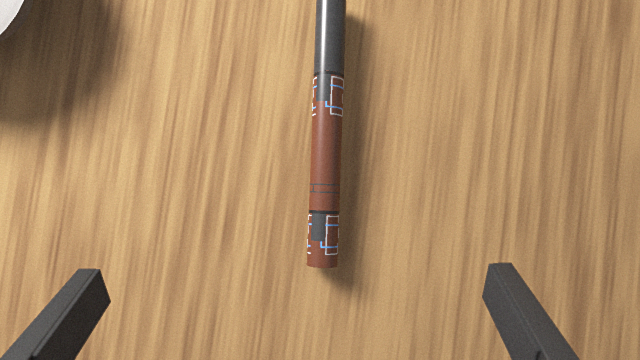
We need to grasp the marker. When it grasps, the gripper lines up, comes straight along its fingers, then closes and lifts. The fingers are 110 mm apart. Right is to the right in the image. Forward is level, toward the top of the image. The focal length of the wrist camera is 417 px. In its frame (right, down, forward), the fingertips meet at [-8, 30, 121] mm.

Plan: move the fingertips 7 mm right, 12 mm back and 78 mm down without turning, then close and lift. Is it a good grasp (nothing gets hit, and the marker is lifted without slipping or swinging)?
No
